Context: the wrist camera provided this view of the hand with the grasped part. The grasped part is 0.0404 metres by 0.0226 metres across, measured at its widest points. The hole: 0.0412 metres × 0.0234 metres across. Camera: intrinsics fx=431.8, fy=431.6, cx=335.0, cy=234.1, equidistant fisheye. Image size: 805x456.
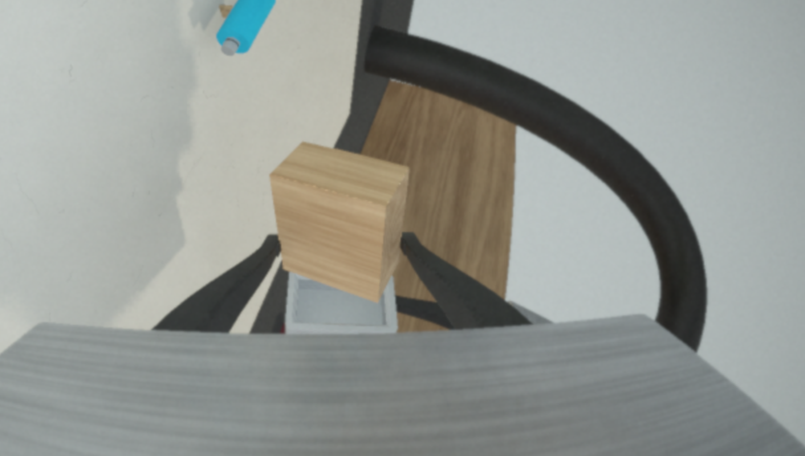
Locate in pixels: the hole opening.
[341, 299]

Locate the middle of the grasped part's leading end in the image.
[341, 266]

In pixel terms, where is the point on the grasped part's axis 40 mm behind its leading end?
[340, 185]

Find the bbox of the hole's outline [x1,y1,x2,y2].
[296, 276, 387, 322]

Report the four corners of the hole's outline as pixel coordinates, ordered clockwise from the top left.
[298, 276], [384, 280], [387, 322], [296, 319]

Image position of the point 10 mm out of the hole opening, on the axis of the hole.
[344, 287]

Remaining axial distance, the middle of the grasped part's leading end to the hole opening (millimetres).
31.6 mm

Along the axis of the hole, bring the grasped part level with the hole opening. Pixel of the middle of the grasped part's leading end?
[334, 307]

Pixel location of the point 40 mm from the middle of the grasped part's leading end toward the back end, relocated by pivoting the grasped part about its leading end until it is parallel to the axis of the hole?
[352, 192]

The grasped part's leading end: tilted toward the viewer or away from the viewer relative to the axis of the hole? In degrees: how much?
toward, 4°

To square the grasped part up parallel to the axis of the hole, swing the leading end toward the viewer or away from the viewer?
away

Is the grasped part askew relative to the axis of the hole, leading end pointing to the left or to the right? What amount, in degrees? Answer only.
right, 7°

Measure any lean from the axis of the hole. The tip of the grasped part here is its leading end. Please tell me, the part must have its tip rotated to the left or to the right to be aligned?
To the left.

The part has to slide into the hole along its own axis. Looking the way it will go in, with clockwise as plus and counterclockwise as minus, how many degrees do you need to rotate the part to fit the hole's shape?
-26°

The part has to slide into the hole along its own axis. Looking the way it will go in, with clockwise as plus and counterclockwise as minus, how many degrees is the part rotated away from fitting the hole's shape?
+26°

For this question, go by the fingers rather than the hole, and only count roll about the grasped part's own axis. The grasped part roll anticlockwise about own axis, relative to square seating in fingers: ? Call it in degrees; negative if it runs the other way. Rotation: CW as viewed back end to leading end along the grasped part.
-26

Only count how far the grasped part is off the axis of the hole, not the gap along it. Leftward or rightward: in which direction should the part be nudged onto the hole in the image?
Rightward

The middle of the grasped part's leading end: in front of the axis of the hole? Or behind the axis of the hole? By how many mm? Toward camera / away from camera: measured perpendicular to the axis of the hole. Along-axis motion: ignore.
in front, 4.9 mm

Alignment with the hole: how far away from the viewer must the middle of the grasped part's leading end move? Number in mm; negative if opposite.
+4.9

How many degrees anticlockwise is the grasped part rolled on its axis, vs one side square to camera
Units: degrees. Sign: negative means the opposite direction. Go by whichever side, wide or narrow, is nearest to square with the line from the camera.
-26
